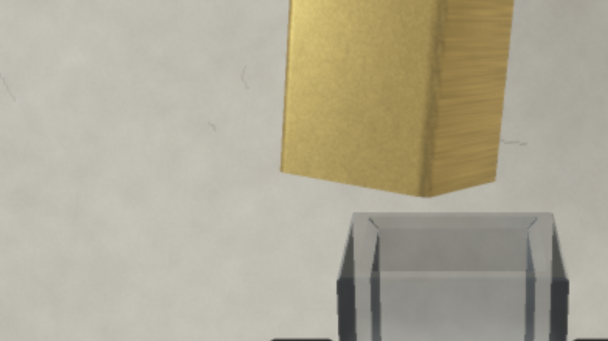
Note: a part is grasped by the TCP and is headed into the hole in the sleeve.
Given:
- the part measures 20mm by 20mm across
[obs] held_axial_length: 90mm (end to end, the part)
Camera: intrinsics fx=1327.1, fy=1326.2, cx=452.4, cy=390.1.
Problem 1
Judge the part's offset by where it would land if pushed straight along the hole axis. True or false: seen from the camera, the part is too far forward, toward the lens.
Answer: True
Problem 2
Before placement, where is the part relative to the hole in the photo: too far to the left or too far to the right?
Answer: It's too far to the left.
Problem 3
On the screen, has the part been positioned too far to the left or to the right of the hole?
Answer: It has been positioned too far to the left.
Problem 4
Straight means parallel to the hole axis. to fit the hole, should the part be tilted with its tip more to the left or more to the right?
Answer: right
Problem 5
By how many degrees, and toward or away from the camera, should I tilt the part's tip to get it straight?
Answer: 6 degrees, away from the camera.
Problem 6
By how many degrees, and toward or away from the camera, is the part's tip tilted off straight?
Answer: 6 degrees, toward the camera.
